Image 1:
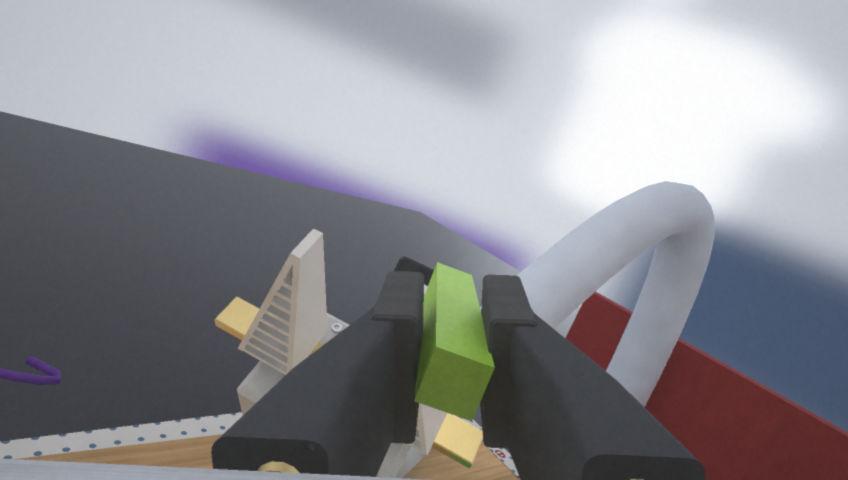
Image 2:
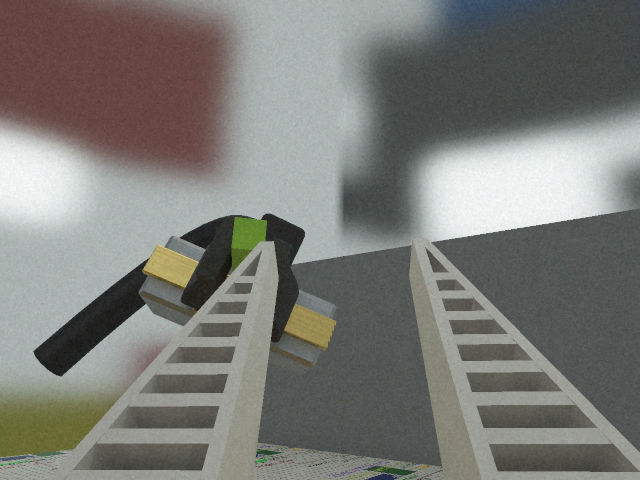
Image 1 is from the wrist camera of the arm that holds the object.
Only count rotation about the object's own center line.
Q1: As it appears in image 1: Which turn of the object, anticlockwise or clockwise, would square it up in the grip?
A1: anticlockwise
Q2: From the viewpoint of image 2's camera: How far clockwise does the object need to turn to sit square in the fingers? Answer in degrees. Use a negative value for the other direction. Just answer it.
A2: 19
